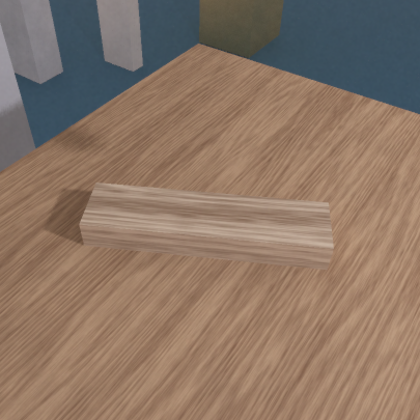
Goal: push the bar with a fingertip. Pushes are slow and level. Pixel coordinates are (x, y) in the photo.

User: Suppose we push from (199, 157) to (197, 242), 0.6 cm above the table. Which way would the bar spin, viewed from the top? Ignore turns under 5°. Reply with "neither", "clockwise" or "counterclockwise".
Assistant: counterclockwise
